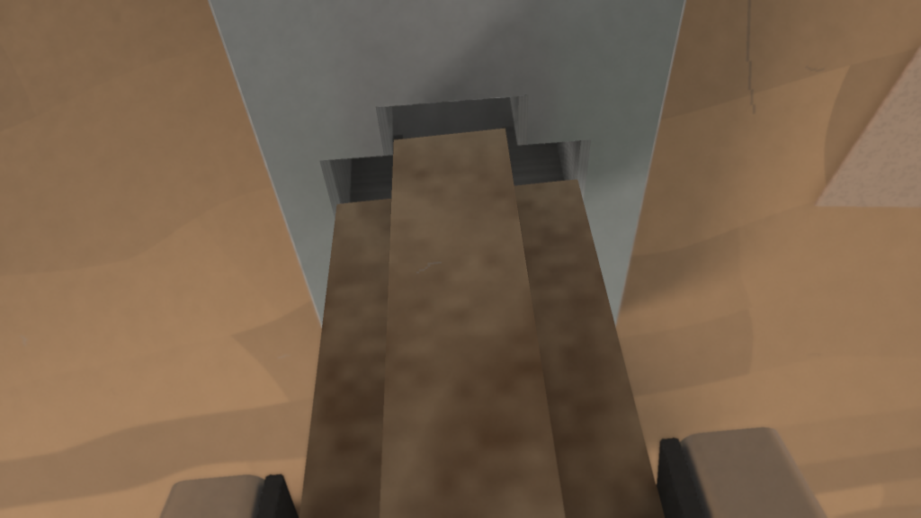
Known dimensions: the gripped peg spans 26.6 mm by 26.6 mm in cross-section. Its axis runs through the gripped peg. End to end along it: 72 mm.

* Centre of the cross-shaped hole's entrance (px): (458, 197)
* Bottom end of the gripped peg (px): (461, 226)
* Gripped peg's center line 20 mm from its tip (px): (470, 358)
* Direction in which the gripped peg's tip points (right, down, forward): [-0.04, -0.67, 0.74]
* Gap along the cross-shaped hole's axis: 7.4 mm
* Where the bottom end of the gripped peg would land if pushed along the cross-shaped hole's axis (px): (457, 179)
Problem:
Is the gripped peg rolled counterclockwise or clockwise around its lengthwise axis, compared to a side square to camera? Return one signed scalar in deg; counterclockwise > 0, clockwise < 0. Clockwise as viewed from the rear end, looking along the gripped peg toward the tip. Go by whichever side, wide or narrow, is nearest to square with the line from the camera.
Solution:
3
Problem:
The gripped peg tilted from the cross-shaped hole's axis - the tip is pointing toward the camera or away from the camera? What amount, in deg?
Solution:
11 degrees away
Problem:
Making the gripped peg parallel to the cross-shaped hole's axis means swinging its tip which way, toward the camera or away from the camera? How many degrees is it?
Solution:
11 degrees toward
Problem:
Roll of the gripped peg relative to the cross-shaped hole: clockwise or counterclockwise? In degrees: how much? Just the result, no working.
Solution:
3 degrees counterclockwise
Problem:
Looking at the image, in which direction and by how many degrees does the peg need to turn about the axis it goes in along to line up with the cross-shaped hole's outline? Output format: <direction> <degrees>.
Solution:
clockwise 3
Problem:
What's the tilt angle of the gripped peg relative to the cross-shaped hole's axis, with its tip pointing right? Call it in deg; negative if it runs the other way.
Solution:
1
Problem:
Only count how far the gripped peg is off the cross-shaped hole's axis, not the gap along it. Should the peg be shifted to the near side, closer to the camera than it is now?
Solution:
No
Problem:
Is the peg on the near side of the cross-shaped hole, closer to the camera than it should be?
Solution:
Yes
